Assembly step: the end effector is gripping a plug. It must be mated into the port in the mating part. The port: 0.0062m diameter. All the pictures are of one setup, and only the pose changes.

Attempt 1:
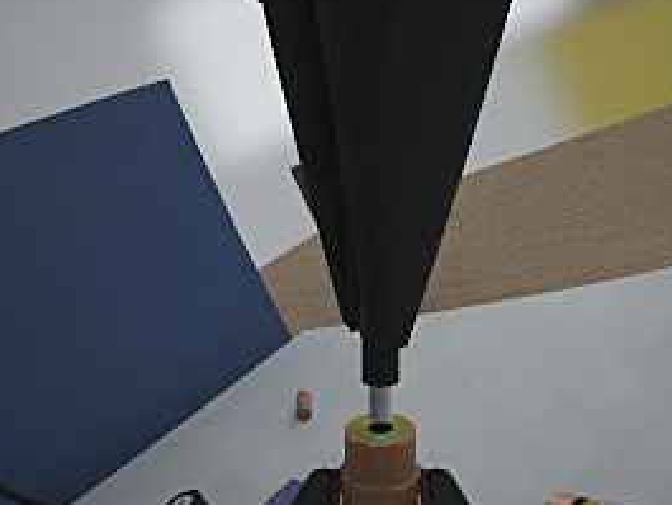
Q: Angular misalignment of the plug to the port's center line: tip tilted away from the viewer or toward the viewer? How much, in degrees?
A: 0.0°

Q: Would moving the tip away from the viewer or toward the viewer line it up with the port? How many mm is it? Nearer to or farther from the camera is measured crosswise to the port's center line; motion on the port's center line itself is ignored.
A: 0.0 mm

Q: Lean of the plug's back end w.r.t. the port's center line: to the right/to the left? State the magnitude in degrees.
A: 0.0°
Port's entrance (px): (380, 428)
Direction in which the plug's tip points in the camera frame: [0.00, 1.00, 0.07]

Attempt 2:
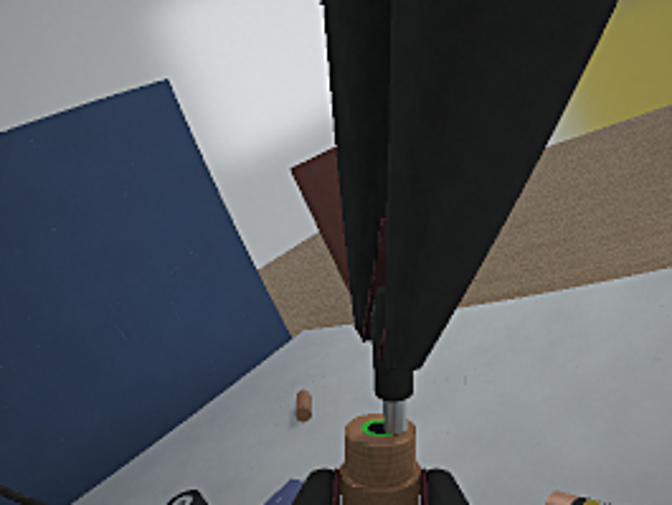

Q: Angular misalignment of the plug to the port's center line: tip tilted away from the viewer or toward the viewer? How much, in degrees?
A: Away, 6.0°

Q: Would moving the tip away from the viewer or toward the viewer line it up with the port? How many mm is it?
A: Away, 1.8 mm

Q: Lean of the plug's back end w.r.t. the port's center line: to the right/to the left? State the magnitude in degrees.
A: Left, 2.4°
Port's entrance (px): (380, 428)
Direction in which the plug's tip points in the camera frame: [0.04, 0.98, 0.18]

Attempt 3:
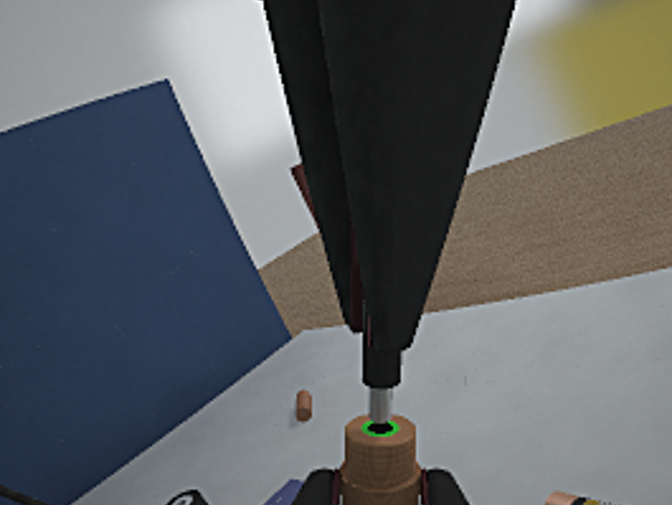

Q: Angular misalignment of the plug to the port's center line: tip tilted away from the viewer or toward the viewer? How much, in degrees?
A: Away, 3.8°

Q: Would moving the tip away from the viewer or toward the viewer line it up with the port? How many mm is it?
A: Away, 0.2 mm

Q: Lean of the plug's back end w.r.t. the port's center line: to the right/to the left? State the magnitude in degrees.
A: Right, 1.3°
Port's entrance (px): (380, 428)
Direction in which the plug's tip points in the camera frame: [-0.02, 0.99, 0.14]

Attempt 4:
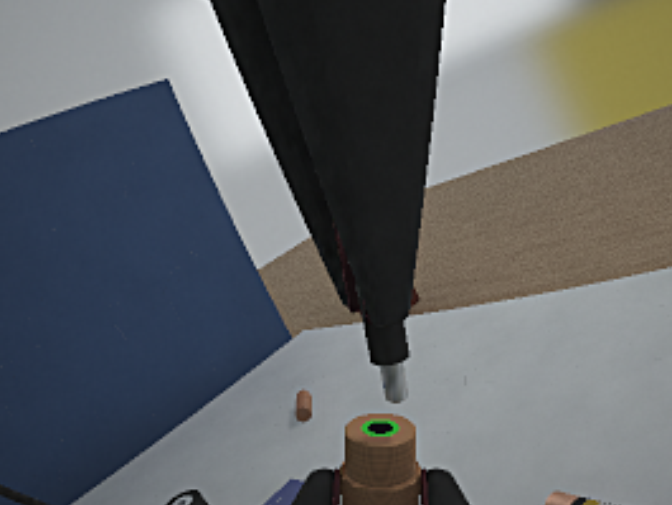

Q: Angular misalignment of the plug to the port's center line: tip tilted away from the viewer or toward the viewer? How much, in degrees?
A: Away, 1.7°

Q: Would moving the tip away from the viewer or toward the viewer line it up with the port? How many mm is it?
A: Away, 2.8 mm

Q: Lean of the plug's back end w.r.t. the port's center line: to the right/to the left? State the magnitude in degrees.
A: Left, 9.7°
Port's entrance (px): (380, 428)
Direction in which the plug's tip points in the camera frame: [0.17, 0.98, 0.10]

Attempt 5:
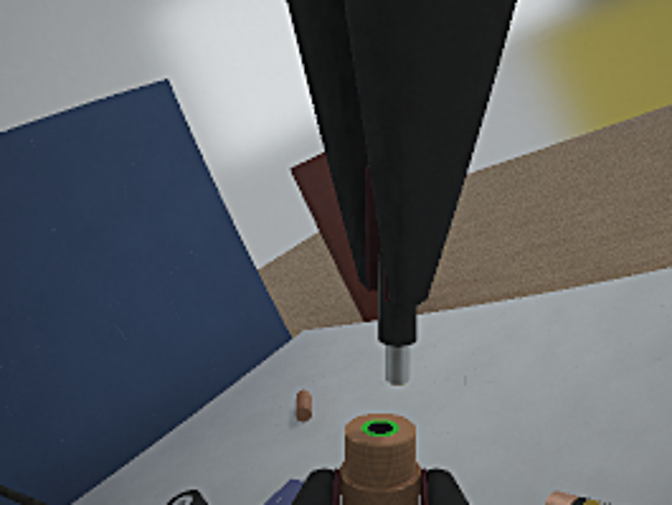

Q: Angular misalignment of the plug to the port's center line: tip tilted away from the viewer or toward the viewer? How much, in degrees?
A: 0.0°

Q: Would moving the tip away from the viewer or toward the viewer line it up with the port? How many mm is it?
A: Toward, 1.2 mm

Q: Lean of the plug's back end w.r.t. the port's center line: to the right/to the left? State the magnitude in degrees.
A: 0.0°
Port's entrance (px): (380, 428)
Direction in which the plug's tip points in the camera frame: [0.00, 1.00, 0.07]

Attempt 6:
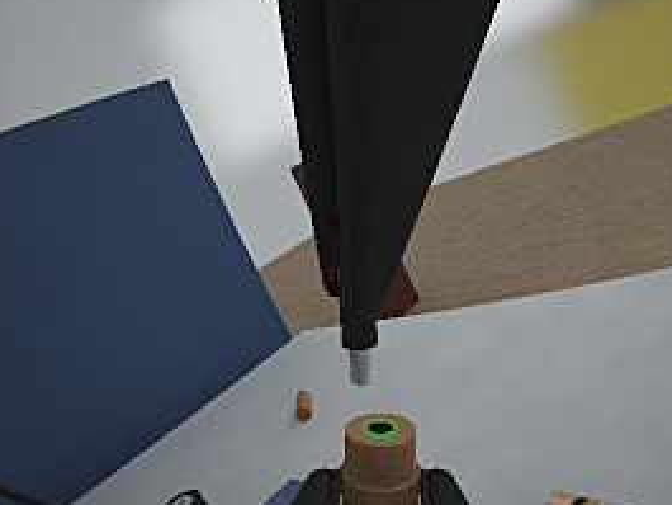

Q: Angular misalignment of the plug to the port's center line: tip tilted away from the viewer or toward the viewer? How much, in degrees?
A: Away, 0.8°

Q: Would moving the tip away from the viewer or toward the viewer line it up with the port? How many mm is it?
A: Toward, 9.9 mm

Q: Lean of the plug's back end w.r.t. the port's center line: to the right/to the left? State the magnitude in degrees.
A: Left, 2.1°
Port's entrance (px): (380, 428)
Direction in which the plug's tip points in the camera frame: [0.04, 1.00, 0.09]

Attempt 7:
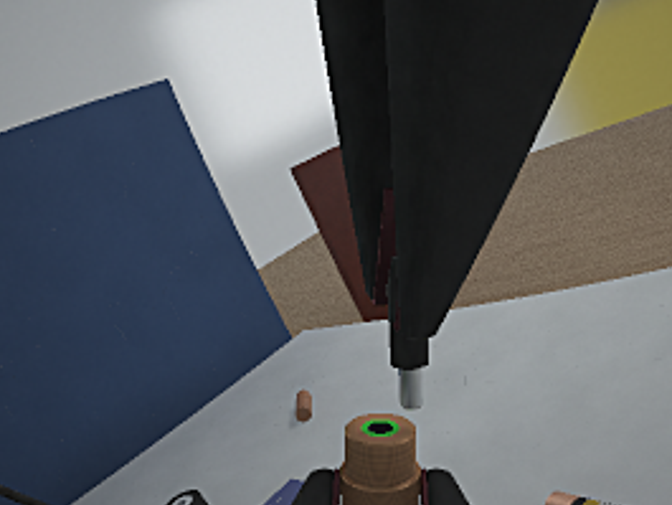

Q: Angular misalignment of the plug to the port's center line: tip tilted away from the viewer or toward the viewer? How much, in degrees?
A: Toward, 7.5°

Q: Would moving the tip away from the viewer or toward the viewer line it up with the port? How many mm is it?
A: Away, 0.2 mm

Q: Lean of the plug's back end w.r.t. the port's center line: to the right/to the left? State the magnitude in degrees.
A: Left, 3.0°
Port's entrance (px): (380, 428)
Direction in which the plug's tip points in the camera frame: [0.05, 1.00, -0.06]

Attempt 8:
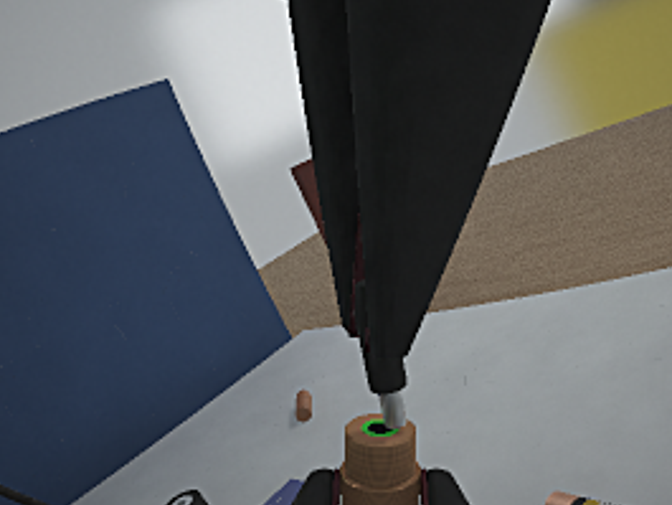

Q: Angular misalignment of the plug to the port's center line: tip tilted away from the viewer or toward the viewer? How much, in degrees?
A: Away, 0.9°

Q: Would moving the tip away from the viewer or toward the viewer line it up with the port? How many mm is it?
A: Away, 1.2 mm

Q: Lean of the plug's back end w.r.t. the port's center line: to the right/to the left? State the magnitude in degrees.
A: Left, 10.2°
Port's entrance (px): (380, 428)
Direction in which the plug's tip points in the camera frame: [0.18, 0.98, 0.08]
